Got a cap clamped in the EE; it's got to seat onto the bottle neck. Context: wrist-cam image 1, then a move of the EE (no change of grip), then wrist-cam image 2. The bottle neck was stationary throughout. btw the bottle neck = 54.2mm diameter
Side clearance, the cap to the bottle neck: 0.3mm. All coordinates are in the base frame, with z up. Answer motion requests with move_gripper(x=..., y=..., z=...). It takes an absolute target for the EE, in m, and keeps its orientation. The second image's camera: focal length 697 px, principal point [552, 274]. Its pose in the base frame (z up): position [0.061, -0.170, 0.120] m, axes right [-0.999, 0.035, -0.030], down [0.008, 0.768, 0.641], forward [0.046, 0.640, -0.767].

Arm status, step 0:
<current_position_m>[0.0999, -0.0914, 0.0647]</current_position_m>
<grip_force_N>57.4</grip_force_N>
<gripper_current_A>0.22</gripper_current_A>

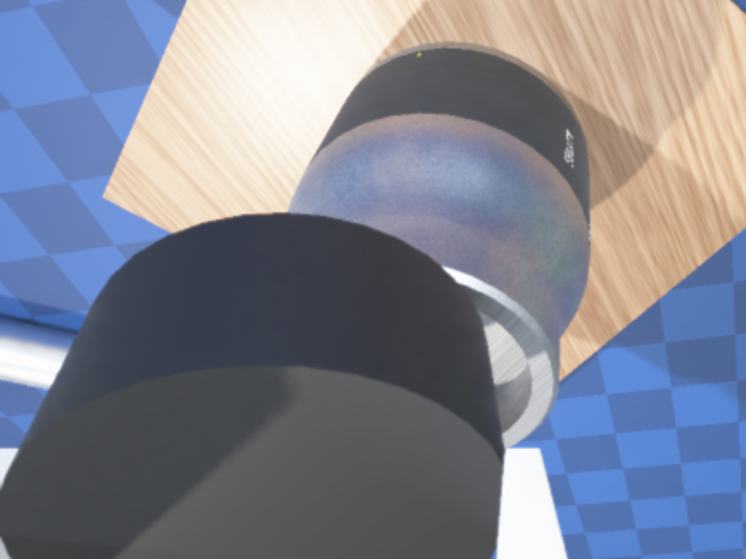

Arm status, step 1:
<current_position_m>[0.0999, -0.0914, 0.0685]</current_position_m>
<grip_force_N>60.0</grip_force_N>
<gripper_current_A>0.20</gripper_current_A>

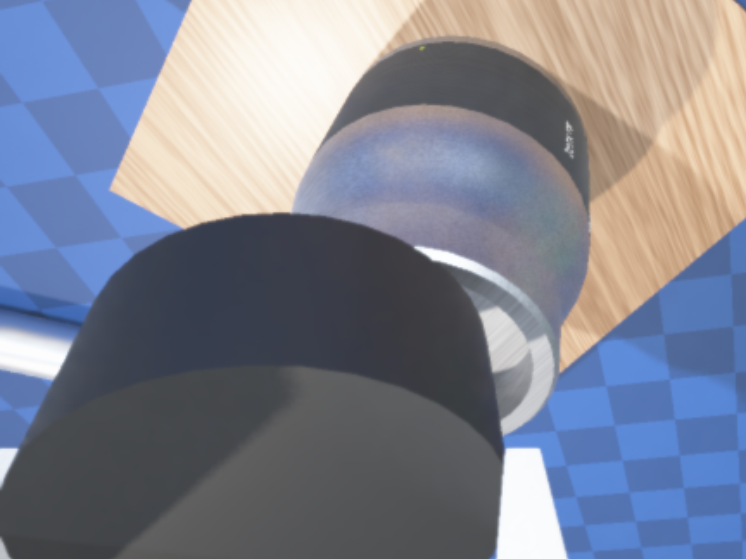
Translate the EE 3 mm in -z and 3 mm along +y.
move_gripper(x=0.0999, y=-0.0884, z=0.0655)

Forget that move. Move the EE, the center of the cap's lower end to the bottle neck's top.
move_gripper(x=0.0882, y=-0.0749, z=0.0522)

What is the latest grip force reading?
60.0 N
